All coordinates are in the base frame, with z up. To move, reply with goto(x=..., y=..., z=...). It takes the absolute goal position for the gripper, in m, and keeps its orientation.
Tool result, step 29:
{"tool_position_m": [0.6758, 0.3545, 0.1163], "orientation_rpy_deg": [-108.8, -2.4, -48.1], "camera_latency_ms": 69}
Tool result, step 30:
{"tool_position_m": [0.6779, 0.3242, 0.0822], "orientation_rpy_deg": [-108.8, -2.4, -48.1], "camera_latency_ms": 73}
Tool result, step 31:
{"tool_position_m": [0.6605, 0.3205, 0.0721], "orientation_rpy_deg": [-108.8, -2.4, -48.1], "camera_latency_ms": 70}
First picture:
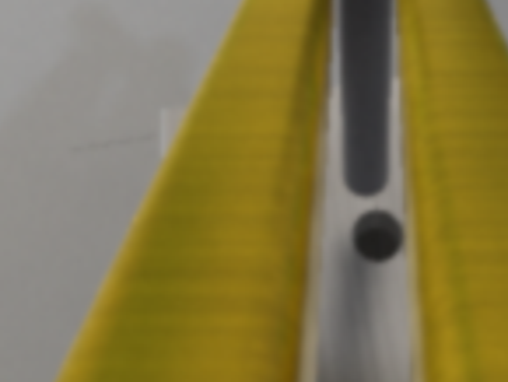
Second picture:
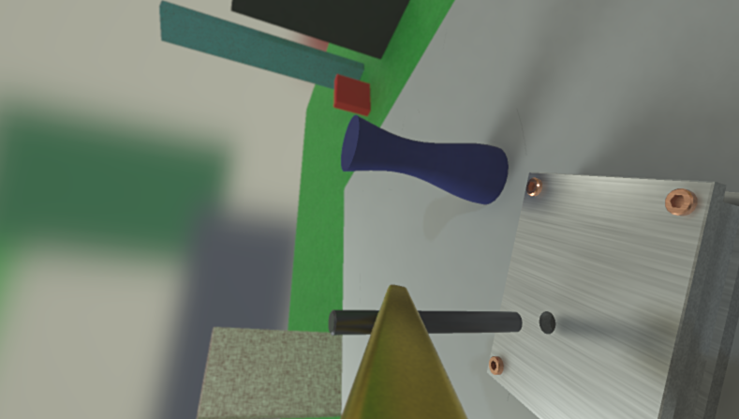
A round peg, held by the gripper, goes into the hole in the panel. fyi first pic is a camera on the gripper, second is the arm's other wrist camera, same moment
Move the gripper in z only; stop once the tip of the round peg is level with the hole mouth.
goto(x=0.6605, y=0.3205, z=0.0628)
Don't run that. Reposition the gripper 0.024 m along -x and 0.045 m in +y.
goto(x=0.6365, y=0.3655, z=0.0721)
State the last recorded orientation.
[-108.8, -2.4, -48.1]
